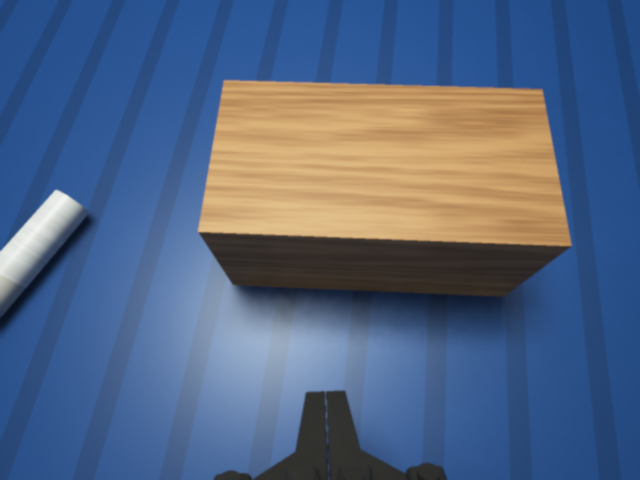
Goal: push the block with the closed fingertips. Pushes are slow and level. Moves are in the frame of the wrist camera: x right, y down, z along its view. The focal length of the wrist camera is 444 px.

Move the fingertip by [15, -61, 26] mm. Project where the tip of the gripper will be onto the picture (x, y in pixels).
[369, 202]

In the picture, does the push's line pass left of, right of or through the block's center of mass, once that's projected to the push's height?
Through it

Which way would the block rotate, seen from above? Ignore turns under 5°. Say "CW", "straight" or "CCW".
straight

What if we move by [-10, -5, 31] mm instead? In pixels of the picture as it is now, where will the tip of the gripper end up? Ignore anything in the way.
[295, 362]
